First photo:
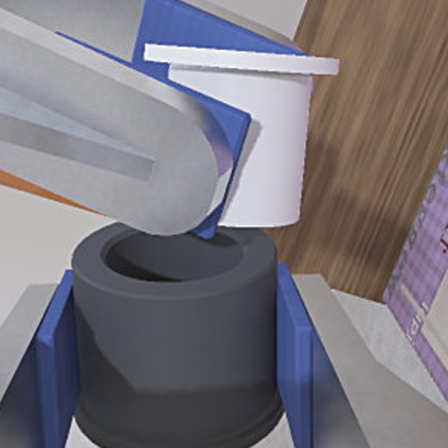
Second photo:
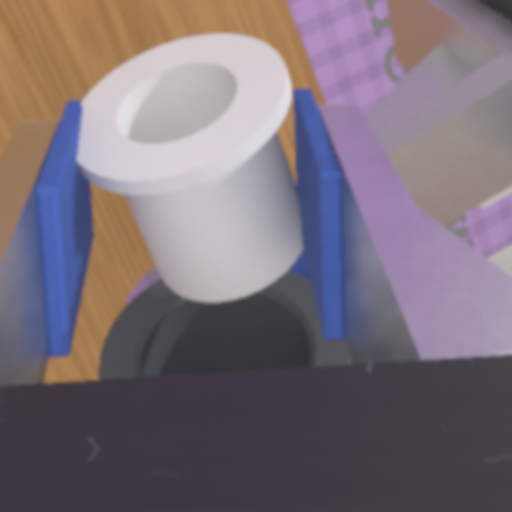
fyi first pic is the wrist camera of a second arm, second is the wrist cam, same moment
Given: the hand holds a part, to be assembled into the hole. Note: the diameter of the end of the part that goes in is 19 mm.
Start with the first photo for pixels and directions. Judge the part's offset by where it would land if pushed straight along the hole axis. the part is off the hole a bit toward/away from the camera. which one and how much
toward, 5.8 mm
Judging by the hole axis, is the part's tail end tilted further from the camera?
Yes
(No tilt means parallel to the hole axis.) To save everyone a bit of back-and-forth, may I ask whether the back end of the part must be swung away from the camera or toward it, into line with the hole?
Toward
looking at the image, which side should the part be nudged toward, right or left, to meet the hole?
left
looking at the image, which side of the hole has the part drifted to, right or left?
right
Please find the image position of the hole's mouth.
(174,249)
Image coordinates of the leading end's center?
(229,211)
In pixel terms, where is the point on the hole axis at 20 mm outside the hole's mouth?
(169,116)
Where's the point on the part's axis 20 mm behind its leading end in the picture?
(241,64)
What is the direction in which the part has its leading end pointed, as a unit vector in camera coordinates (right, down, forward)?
[-0.08, 0.99, 0.13]
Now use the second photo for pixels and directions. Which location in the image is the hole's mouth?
(225,350)
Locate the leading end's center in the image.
(232,240)
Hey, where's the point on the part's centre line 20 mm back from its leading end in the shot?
(181,113)
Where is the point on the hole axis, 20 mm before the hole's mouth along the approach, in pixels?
(208,221)
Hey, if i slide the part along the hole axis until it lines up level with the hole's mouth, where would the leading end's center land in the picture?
(238,288)
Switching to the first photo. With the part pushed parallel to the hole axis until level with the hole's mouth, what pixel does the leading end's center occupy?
(229,264)
